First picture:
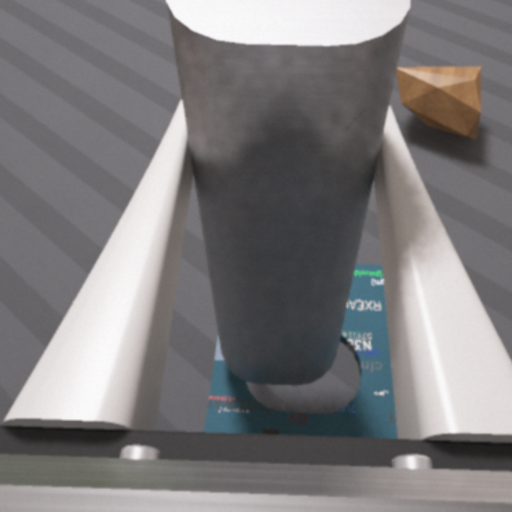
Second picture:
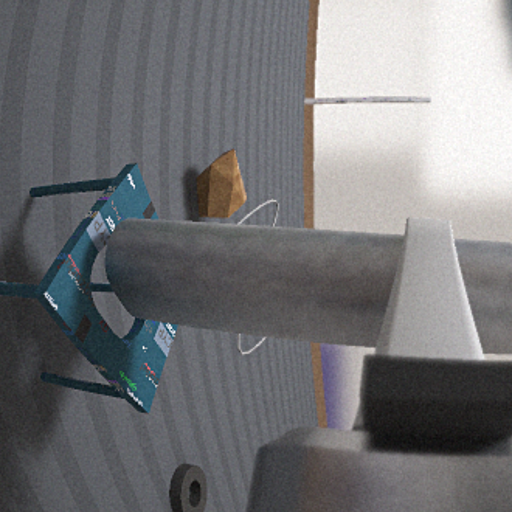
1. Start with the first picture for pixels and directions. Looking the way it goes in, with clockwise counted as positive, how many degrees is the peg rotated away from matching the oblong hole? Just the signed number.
-2.4

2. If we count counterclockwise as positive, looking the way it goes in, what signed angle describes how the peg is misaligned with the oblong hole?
2.4°

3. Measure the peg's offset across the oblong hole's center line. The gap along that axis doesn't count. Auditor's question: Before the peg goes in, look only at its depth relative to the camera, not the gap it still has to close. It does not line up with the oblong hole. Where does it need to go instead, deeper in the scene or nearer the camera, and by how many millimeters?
Nearer the camera, 5 mm

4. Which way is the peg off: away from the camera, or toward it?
away

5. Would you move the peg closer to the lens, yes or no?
Yes

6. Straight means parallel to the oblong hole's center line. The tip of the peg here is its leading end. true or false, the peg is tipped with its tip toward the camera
false

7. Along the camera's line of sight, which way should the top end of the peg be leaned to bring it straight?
Away from the camera

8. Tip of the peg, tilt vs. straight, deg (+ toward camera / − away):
-4.1°

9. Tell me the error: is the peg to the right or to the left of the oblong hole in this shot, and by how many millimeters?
To the left, 8 millimeters

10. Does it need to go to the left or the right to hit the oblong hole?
right

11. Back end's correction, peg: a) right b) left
b

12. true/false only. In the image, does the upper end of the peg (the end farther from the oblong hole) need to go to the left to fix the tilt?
true

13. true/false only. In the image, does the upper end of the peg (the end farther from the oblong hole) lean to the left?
false
